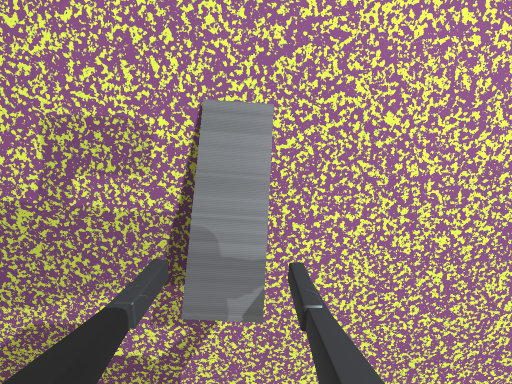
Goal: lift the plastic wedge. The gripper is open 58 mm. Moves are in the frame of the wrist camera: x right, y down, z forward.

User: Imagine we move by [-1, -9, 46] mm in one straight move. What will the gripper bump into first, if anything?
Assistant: The table

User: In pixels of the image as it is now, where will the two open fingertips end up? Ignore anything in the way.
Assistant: [194, 232] and [277, 234]

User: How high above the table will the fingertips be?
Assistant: -11 mm
